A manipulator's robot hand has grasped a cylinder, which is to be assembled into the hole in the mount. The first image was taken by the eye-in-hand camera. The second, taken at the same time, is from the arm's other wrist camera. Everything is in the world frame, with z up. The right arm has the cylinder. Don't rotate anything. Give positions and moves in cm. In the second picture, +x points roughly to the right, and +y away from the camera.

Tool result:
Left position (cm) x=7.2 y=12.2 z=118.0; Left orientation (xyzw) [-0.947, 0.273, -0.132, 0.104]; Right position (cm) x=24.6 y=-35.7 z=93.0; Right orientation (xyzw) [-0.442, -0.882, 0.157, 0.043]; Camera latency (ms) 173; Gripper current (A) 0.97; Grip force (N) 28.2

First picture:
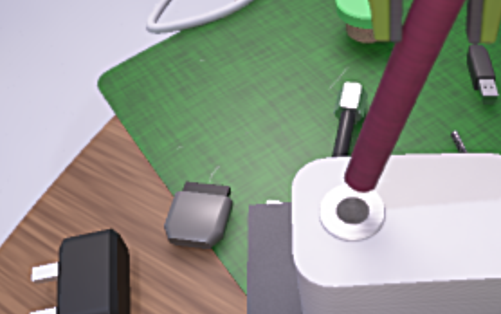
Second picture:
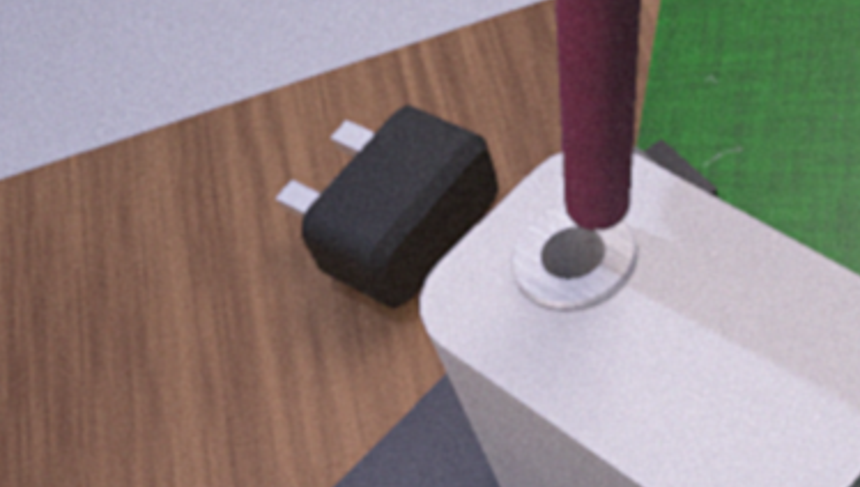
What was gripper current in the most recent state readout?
0.97 A
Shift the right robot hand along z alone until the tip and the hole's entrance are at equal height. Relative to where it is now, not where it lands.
x=0.0 y=0.0 z=-0.7
